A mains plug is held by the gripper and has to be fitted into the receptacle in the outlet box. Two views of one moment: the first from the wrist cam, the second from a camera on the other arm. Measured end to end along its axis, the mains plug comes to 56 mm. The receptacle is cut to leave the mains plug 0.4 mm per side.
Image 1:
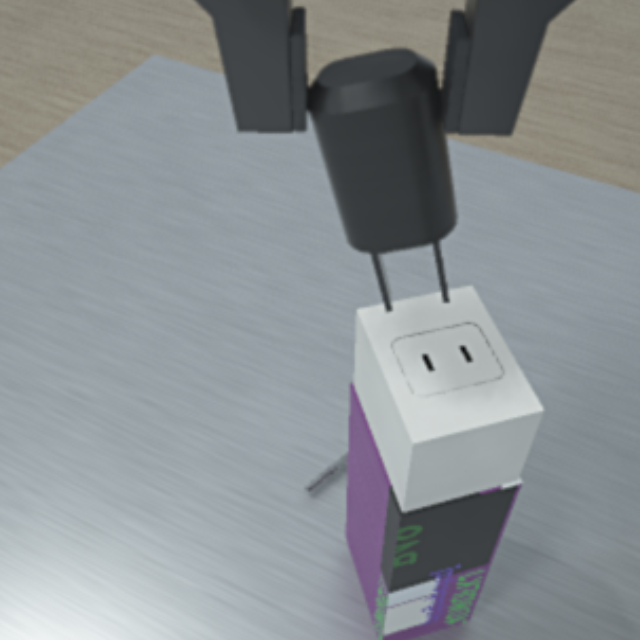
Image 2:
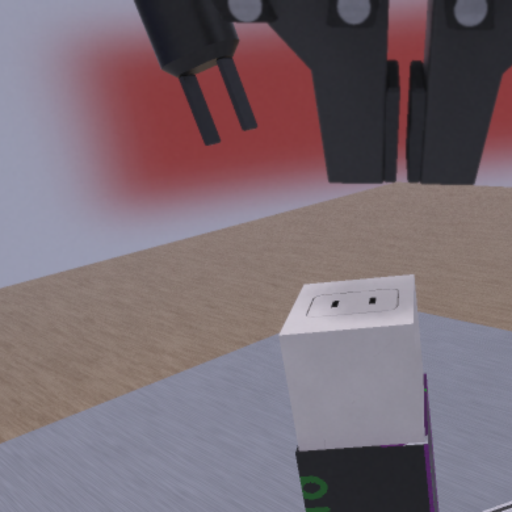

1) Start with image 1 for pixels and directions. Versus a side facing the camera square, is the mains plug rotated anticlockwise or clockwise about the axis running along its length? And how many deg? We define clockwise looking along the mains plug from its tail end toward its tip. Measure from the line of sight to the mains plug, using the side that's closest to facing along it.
5 degrees clockwise

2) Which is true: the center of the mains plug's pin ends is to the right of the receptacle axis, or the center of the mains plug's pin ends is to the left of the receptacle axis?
Left

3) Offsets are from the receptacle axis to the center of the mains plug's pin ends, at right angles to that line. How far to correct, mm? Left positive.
-10.1 mm

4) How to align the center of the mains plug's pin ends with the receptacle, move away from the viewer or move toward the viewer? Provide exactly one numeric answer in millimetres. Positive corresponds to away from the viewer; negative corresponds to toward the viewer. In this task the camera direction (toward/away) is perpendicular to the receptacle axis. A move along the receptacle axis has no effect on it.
33.3

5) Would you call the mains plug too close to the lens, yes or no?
Yes

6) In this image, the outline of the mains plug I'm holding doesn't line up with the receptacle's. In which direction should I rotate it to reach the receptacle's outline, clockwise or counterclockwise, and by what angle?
Counterclockwise, 16°.

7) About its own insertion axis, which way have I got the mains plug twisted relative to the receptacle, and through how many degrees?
Clockwise, through 16 degrees.

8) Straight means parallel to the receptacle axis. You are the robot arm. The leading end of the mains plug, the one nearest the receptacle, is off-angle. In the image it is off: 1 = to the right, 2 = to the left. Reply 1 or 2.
1

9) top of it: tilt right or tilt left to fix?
right
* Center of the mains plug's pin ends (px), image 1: (417,298)
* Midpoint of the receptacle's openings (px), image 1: (447,358)
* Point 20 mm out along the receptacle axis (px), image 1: (455,314)
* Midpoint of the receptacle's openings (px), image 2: (353,302)
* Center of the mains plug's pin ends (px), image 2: (231,137)
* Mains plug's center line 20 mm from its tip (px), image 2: (203,62)
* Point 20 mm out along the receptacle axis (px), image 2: (346,243)
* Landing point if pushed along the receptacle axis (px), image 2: (268,334)
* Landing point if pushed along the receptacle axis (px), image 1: (399,442)

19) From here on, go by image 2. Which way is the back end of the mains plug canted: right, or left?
It's canted left.

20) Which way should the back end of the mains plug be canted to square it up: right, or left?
It should be canted right.
